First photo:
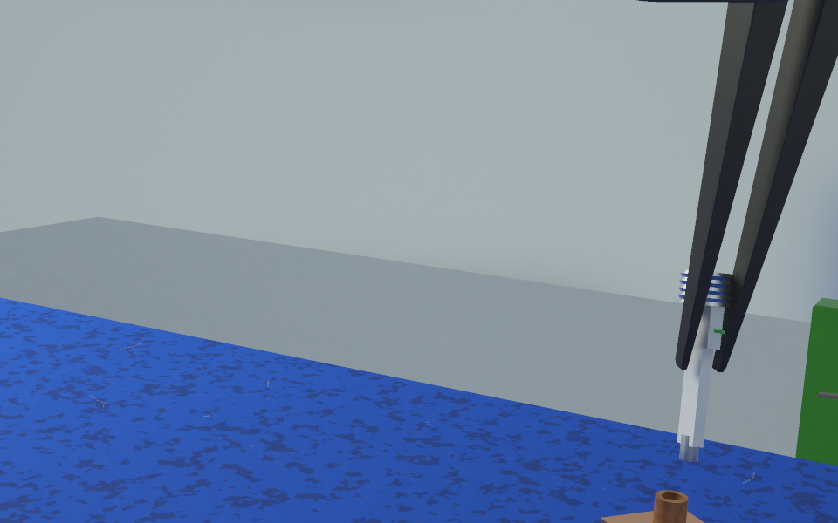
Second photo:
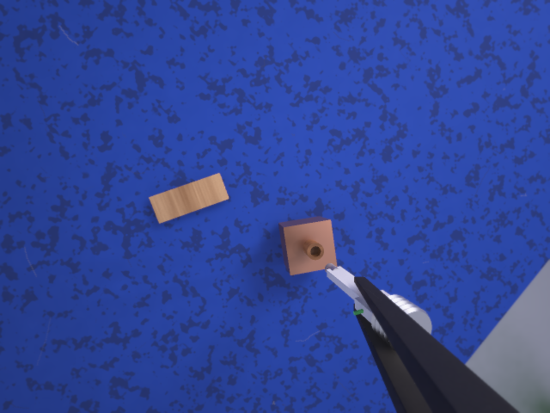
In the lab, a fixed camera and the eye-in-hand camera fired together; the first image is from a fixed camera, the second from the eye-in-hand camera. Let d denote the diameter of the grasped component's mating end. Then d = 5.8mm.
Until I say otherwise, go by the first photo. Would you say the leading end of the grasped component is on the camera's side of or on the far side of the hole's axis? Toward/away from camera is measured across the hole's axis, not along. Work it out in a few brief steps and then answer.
The first photo: leading end at (688, 460), hole at (671, 496)
The second photo: leading end at (329, 268), hole at (315, 251)
Let g be the gap along the axis, d the offset away from the first photo's camera, and s the offset to the right in the first photo
s ≈ 4.0 mm
In the first photo it looks 11.6 mm out along the axis: 0.93 g + 0.37 d = 11.6
In the second photo it looks 11.2 mm out along the axis: 0.34 g + 0.92 d + 0.2 s = 11.2
Solving: g = 9.4 mm, d = 7.8 mm
Final answer: far side
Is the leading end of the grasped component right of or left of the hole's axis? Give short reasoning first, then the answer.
Leading end at (688, 460), hole at (671, 496)
Gap along the axis ≈ 9.4 mm
Pushed straight in, it lands at (685, 488)
Its miss has a component of 13.2 px right
Scale that way ≈ 3.34 px/mm
Offset = 13.2 / 3.34 = 4.0 mm
Final answer: right
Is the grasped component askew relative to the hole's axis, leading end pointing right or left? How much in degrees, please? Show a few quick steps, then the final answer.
Leading end at (688, 460)
30 mm back along its center line: (698, 364)
If it were straight, that would be at (697, 367)
The difference has a component of 0.8 px right
At about 3.35 px/mm, that's 0.8 / 3.35 = 0.2 mm
Its tail end leans asin(0.2 / 30) = 0° that way
Final answer: 0°
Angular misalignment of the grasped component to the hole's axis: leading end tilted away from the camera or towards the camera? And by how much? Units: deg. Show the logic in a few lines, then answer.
Leading end at (688, 460)
30 mm back along its center line: (698, 364)
If it were straight, that would be at (697, 367)
The difference has a component of 4.6 px away from the camera
At about 0.85 px/mm, that's 4.6 / 0.85 = 5.4 mm
Its tail end leans asin(5.4 / 30) = 10° that way, so its leading end points towards the camera
Final answer: towards, 10°
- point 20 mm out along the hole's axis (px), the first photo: (677, 434)
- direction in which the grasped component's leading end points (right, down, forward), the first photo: [-0.10, 0.99, 0.01]
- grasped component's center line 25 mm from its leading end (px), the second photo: (355, 288)
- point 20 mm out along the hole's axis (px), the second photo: (326, 260)
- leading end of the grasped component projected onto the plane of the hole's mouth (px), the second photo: (324, 263)
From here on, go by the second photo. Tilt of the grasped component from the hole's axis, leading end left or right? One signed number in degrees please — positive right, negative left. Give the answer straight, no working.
-9
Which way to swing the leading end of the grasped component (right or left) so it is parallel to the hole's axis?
right
